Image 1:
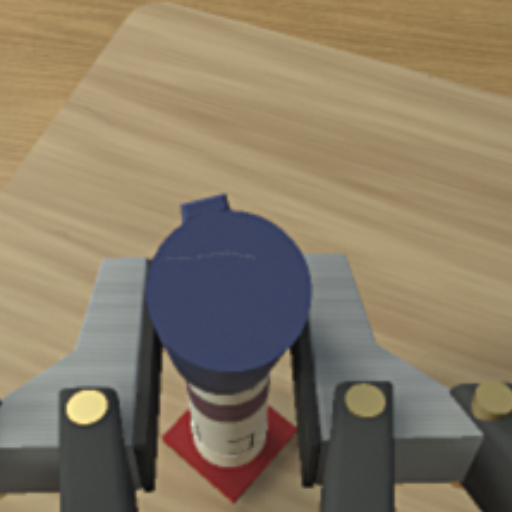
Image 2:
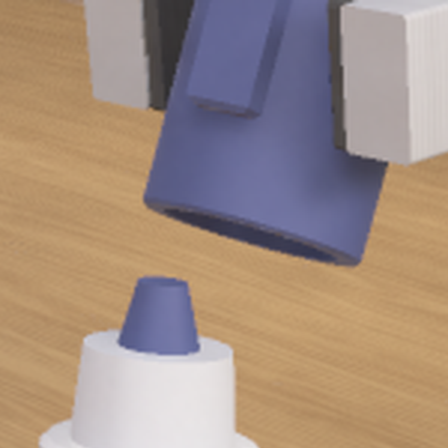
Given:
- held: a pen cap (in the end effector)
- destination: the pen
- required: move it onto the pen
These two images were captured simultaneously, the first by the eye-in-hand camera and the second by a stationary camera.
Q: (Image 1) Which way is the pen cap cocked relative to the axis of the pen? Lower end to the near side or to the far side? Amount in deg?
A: 18° to the far side

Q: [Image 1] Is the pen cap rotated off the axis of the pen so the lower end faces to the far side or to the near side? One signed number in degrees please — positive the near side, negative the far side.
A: -18

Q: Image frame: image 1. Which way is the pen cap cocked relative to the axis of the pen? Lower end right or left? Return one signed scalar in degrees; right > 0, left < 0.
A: -1

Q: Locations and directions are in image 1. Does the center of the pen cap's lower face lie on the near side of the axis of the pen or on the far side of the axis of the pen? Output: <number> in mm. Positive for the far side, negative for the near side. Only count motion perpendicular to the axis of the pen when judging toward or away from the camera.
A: -9.6
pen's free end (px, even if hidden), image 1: (225, 297)
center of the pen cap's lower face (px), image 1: (223, 338)
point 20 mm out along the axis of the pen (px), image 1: (223, 231)
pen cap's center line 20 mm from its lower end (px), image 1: (226, 317)
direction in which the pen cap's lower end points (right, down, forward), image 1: [-0.04, 0.21, 0.98]
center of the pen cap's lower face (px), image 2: (251, 235)
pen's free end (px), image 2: (163, 281)
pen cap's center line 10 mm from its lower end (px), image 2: (283, 115)
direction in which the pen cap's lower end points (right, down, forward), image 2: [-0.27, 0.96, 0.11]
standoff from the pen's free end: 3.1 mm
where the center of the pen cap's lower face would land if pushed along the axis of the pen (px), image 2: (248, 273)
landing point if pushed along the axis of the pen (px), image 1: (224, 346)
